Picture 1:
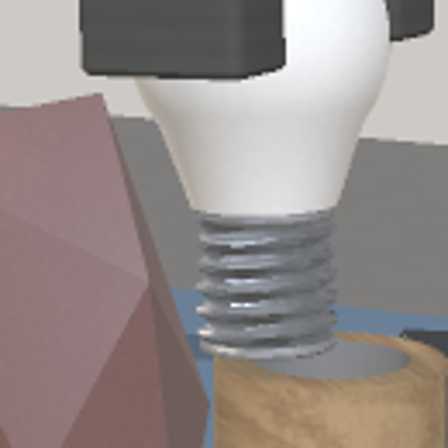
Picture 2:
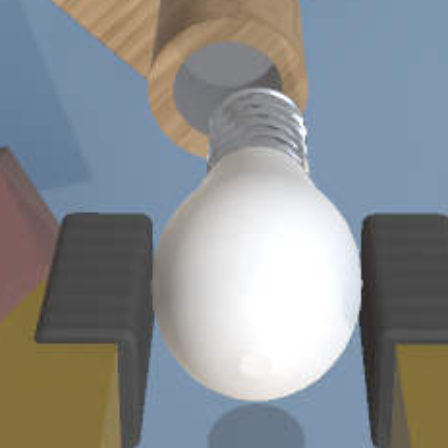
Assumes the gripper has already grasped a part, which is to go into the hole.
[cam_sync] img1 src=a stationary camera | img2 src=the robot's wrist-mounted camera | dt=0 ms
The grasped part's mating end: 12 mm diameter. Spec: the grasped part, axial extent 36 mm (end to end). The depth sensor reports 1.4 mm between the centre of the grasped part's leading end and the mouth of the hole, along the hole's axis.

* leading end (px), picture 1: (269, 347)
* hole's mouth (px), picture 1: (331, 358)
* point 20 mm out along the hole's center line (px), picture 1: (333, 122)
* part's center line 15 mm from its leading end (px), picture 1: (263, 167)
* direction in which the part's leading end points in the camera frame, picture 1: [0.01, 0.97, 0.23]
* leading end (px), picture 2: (257, 126)
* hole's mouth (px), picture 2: (228, 90)
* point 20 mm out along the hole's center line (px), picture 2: (226, 193)
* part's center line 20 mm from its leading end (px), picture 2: (257, 242)
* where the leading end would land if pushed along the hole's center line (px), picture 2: (257, 119)
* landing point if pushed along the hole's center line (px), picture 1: (269, 362)

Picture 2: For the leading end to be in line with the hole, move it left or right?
left

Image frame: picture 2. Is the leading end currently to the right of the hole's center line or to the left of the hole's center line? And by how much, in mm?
3.6 mm right

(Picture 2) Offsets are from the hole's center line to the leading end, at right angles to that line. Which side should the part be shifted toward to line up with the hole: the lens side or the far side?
the lens side

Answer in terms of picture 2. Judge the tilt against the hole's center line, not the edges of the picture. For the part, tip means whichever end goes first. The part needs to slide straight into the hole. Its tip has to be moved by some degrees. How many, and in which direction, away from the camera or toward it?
3 degrees, away from the camera.

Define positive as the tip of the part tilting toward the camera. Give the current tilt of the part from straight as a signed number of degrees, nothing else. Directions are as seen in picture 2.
3

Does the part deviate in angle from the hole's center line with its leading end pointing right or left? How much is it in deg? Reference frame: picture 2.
1° right

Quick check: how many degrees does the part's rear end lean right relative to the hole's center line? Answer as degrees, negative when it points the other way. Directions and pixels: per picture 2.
-1
